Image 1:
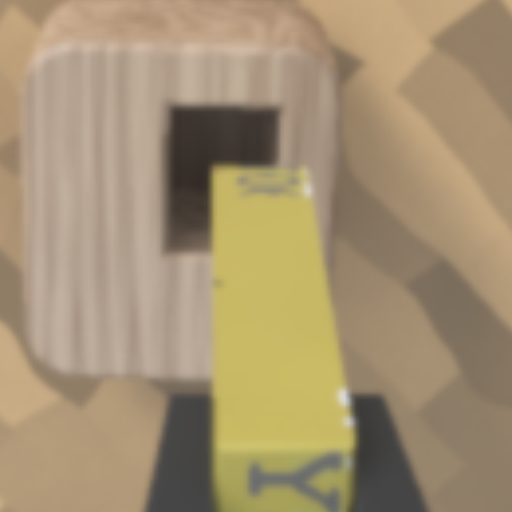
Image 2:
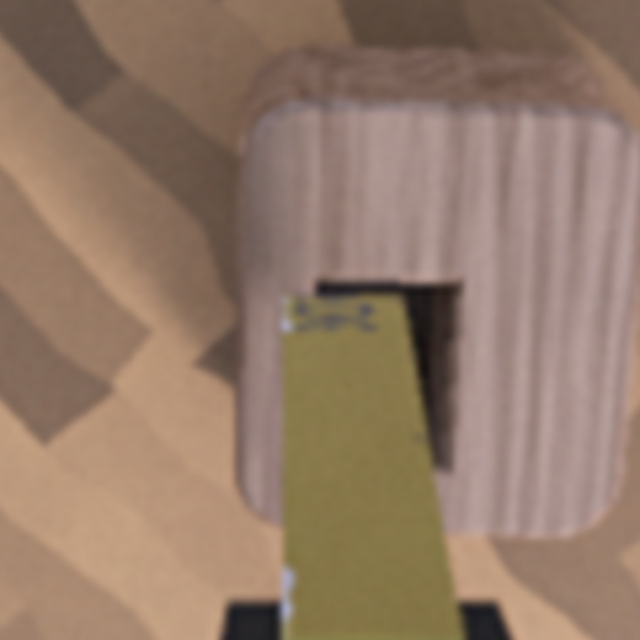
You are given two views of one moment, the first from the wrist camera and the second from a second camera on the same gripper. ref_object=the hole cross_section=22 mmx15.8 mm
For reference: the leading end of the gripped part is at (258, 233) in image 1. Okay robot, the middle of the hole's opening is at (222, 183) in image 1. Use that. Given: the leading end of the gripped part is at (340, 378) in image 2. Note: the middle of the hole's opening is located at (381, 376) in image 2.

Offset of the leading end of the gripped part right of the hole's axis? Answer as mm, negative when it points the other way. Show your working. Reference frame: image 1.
Tip at (258, 233), hole at (222, 183)
Gap along the axis ≈ 11.6 mm
Pushed straight in, it lands at (256, 207)
Its miss has a component of 32.9 px right
Scale that way ≈ 6.96 px/mm
Offset = 32.9 / 6.96 = 4.7 mm
Answer: 4.7
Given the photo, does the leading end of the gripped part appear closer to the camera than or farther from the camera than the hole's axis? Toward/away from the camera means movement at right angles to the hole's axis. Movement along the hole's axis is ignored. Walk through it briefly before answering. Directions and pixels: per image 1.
Image 1: tip at (258, 233), hole at (222, 183)
Image 2: tip at (340, 378), hole at (381, 376)
Let g be the gap along the axis, d the offset away from image 1's camera, and s the offset to the right in image 1
s ≈ 4.7 mm
In image 1 it looks 6.9 mm out along the axis: 0.29 g + 0.96 d - 0.03 s = 6.9
In image 2 it looks -0.4 mm out along the axis: 0.31 g - 0.95 d - 0.08 s = -0.4
Solving: g = 11.6 mm, d = 3.8 mm
Answer: Farther
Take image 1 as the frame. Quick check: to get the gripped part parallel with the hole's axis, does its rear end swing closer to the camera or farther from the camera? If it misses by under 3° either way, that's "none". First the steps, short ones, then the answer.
If it were straight, the gripped part would be seen about 19° from end-on
It's seen about 19° from end-on
Its rear end leans 19 - 19 = 0°
Answer: none
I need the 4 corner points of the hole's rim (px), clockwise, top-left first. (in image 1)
(168, 106), (281, 109), (274, 257), (166, 255)
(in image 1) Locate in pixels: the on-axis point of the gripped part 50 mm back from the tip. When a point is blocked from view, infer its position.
(270, 374)
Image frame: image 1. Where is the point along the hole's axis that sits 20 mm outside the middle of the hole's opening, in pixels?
(223, 227)
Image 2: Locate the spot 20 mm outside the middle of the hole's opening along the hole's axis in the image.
(389, 435)
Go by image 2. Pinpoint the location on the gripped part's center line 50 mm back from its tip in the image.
(355, 553)
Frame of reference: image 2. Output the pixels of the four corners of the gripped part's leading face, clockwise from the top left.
(287, 298), (396, 298), (392, 455), (287, 455)
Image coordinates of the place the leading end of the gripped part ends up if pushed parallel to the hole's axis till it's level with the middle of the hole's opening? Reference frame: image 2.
(338, 346)
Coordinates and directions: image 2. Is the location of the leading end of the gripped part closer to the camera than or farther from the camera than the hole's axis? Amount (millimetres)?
Closer, 4.2 mm
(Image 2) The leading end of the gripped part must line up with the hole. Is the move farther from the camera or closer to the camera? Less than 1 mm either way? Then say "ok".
Farther
